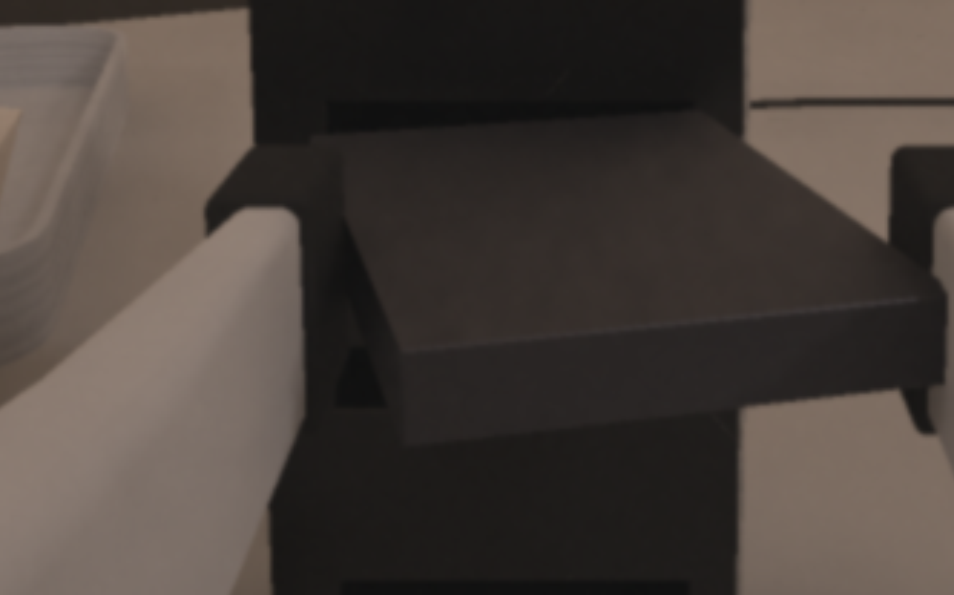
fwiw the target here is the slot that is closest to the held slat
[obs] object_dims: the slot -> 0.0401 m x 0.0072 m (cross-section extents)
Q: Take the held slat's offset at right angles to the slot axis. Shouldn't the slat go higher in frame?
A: No
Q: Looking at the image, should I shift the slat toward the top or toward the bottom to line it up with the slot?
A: Shift it toward the bottom of the image.
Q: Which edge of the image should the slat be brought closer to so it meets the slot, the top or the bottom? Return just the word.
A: bottom
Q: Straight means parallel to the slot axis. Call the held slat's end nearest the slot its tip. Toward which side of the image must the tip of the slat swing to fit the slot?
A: Right
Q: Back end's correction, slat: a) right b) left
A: b
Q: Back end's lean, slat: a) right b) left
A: a
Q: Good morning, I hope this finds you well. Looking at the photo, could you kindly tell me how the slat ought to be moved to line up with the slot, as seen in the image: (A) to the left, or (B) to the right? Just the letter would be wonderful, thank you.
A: A
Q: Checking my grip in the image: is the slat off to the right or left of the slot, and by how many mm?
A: Right, 1.3 mm
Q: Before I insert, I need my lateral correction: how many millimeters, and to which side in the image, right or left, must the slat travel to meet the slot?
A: 1.3 mm, left
